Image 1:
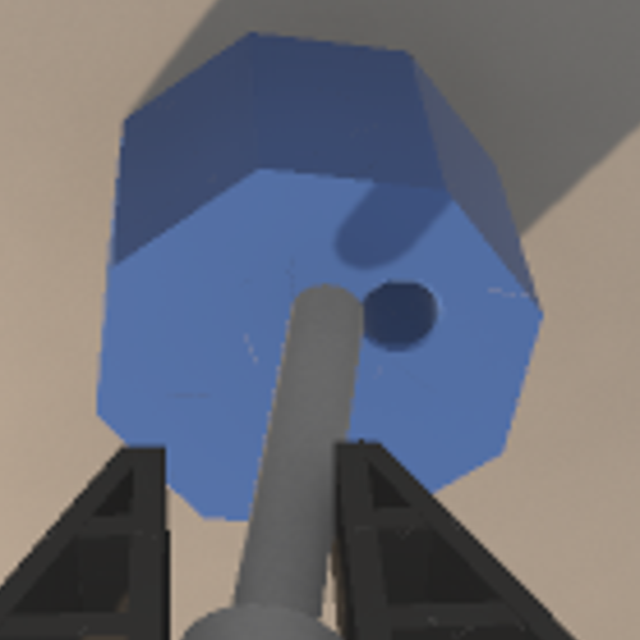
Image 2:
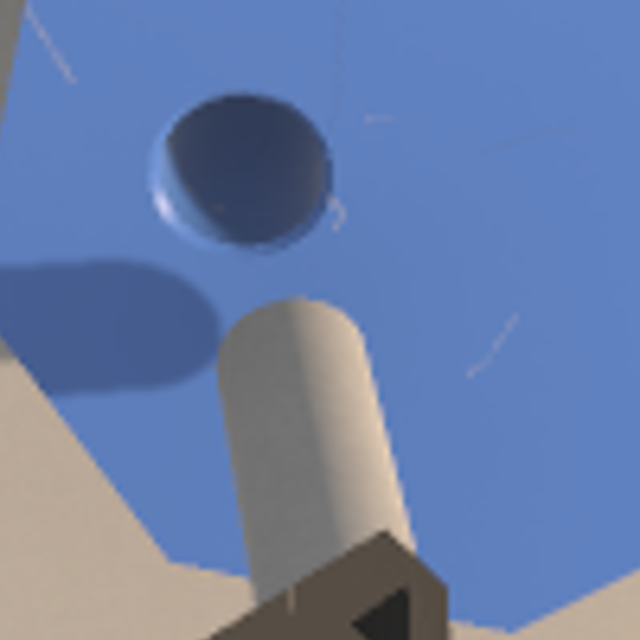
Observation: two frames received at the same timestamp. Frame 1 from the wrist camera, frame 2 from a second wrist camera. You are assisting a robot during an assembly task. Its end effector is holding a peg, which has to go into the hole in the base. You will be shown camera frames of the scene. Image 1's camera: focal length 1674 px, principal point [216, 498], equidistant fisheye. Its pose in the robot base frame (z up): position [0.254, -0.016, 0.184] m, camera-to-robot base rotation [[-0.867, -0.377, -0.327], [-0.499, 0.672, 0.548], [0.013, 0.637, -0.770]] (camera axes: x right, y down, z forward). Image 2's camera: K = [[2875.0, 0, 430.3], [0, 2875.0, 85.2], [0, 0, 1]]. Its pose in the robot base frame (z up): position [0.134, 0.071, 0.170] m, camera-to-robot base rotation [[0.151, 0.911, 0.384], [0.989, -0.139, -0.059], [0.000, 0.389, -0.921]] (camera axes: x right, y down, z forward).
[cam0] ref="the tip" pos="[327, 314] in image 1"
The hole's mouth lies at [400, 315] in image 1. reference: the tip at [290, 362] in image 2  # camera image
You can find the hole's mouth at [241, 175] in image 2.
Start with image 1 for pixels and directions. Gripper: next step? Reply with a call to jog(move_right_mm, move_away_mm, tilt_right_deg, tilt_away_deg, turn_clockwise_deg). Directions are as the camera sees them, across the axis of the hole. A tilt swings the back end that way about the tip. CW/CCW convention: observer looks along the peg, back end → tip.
jog(7.0, 4.3, 10, -2, 0)
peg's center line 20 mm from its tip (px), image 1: [304, 448]
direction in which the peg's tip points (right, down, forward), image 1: [0.15, -0.68, 0.72]
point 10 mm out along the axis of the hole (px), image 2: [227, 267]
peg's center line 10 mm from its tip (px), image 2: [316, 484]
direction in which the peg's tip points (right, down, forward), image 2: [-0.16, -0.46, 0.87]
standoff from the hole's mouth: 4.3 mm
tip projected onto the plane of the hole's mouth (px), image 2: [294, 320]
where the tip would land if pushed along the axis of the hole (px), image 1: [324, 290]
